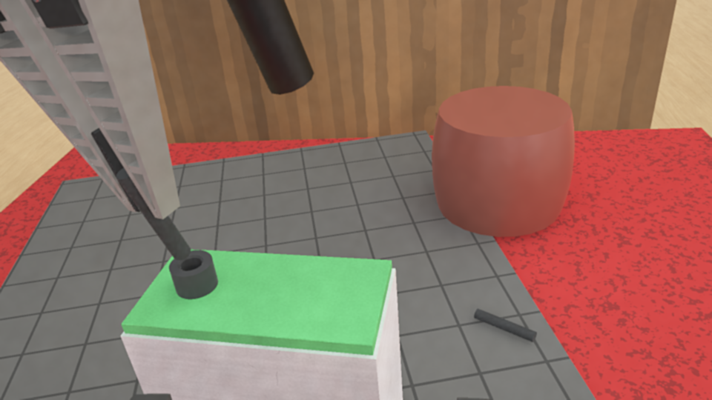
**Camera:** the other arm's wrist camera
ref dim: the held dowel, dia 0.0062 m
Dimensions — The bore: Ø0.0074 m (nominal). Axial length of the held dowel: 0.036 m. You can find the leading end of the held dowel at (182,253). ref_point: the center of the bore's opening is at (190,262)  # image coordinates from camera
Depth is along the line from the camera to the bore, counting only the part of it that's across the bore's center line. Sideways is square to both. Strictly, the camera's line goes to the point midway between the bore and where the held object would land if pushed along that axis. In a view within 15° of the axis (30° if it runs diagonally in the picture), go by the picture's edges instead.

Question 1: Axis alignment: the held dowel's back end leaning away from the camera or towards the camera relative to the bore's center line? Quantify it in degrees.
5° towards

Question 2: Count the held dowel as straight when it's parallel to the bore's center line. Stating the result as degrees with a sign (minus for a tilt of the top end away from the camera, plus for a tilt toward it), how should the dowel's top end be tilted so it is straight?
-5°

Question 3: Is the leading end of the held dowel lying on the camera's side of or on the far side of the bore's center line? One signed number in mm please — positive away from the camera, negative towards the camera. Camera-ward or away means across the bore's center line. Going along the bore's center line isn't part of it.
-0.5

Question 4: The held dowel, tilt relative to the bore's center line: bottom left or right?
Right

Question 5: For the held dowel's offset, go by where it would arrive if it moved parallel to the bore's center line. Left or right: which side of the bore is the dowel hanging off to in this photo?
left

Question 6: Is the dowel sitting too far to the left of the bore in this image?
Yes
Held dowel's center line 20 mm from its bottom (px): (152,210)
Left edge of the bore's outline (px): (179,266)
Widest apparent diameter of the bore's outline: 23 px
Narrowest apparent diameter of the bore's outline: 12 px
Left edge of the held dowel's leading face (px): (173,257)
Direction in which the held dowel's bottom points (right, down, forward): [0.26, 0.72, 0.64]
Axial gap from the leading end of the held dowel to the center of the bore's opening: 5.0 mm
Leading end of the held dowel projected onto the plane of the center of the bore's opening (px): (185,265)
